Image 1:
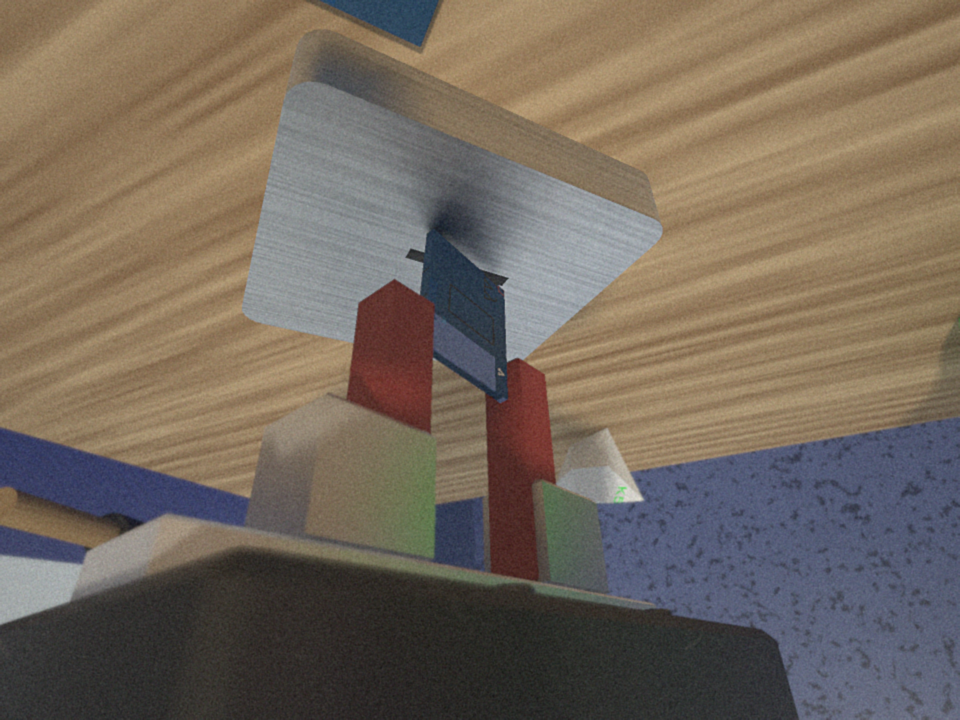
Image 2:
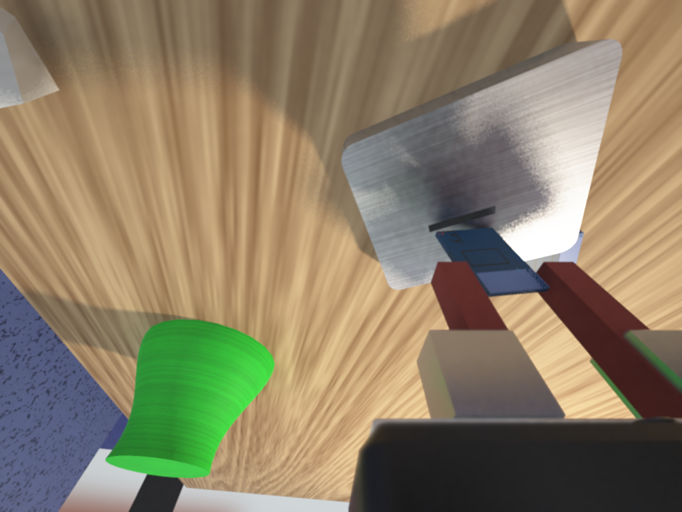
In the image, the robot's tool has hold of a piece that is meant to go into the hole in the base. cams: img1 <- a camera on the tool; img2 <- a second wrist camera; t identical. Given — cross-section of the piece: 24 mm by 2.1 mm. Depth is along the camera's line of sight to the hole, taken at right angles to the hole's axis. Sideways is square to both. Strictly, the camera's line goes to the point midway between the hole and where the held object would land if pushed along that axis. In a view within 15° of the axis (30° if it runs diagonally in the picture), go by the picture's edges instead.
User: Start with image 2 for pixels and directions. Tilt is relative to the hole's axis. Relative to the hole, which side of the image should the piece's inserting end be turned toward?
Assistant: Right

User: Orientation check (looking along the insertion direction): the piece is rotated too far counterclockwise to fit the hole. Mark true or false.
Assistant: False

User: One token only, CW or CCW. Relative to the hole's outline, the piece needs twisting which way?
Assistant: CCW

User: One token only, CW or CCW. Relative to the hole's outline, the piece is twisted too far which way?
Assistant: CW

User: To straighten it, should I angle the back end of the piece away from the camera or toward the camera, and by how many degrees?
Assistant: Toward the camera, 8.9 degrees

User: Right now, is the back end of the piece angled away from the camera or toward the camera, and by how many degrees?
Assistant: Away from the camera, 8.9 degrees

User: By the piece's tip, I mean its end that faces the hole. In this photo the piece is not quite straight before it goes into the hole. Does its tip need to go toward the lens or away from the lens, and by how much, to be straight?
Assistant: Away from the lens, 8.9°

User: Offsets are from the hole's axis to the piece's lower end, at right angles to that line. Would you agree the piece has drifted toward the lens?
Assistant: No
